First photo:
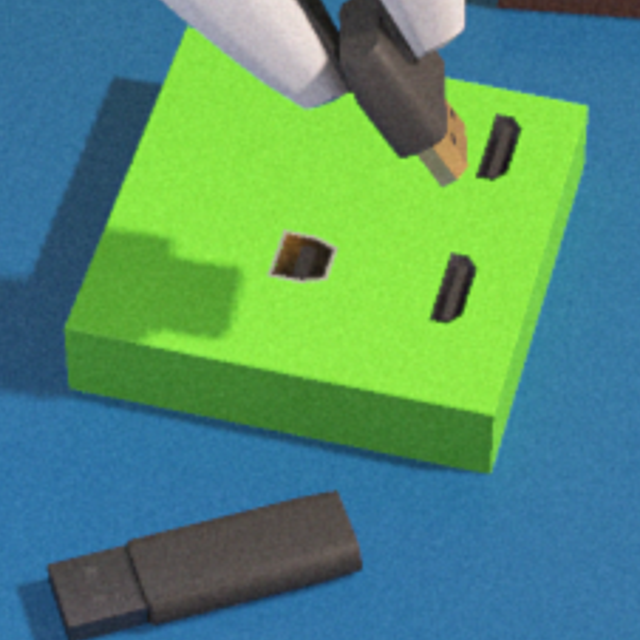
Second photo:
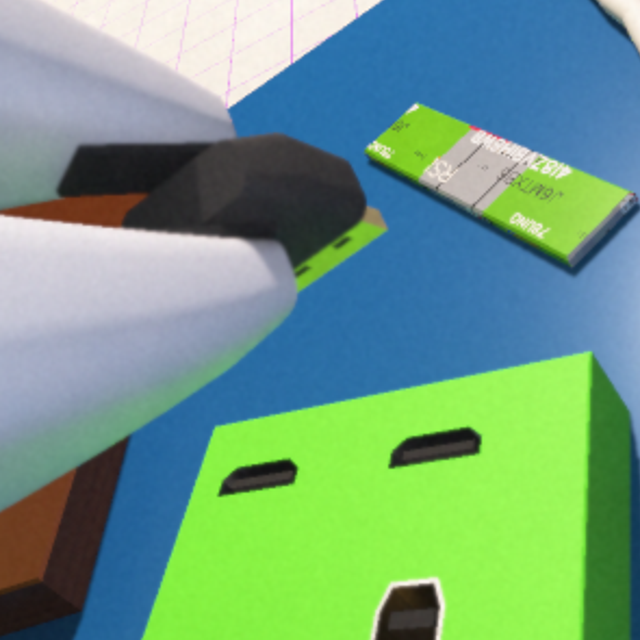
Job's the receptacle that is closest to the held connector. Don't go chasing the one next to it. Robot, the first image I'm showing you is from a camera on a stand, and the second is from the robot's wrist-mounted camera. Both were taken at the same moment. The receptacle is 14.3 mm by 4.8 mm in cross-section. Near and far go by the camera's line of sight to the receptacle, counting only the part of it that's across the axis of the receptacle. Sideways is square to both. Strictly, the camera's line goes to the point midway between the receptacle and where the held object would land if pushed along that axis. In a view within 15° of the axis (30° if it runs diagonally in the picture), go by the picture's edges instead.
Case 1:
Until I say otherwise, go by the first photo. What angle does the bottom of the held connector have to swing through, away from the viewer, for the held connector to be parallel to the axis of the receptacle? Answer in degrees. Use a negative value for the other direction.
9

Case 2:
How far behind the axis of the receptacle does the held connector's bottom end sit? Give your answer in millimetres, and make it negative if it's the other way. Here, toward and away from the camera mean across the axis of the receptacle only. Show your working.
The first photo: bottom at (454, 153), receptacle at (455, 289)
The second photo: bottom at (335, 246), receptacle at (435, 446)
Let g be the gap along the axis, d the offset away from the first photo's camera, and s the offset to the right in the first photo
s ≈ -0.8 mm
In the first photo it looks 19.7 mm out along the axis: 0.65 g + 0.76 d = 19.7
In the second photo it looks 5.9 mm across the axis (right is positive): -0.88 d + 0.47 s = 5.9
Solving: g = 38.6 mm, d = -7.1 mm
Answer: -7.1

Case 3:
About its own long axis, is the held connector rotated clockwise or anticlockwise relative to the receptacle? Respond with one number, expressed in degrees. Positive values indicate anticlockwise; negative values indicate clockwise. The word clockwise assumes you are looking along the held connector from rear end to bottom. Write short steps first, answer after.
Across its bottom, its midline runs from (441, 159) to (467, 146)
Matched to the receptacle, that would run from (441, 156) to (467, 149)
So it's rolled about 18° anticlockwise
Answer: 18

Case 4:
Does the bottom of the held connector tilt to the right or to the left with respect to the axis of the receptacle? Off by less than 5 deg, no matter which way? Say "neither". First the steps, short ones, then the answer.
Bottom at (454, 153)
20 mm back along its center line: (382, 57)
If it were straight, that would be at (457, 57)
The difference has a component of 75.5 px to the left
At about 7.09 px/mm, that's 75.5 / 7.09 = 10.6 mm
Its rear end leans asin(10.6 / 20) = 32° that way, so its bottom points to the right
Answer: right
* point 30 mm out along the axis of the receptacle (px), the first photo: (459, 157)
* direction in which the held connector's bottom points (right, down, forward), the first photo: [0.47, 0.65, 0.60]
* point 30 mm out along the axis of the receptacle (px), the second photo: (322, 310)
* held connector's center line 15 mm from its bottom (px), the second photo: (255, 224)
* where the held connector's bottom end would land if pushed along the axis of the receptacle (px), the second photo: (481, 434)
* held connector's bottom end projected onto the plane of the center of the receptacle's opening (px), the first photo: (448, 324)

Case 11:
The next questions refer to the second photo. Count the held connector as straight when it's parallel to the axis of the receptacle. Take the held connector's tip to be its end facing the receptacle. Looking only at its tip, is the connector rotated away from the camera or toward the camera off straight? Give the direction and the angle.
Away from the camera, 27°

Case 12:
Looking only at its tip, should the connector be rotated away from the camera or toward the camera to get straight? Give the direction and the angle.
Toward the camera, 27°

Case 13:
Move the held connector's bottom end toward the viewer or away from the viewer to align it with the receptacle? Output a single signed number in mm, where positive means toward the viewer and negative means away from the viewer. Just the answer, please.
-3.8

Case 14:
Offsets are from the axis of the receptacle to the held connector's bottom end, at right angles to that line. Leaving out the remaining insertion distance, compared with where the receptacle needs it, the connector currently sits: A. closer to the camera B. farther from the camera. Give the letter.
A
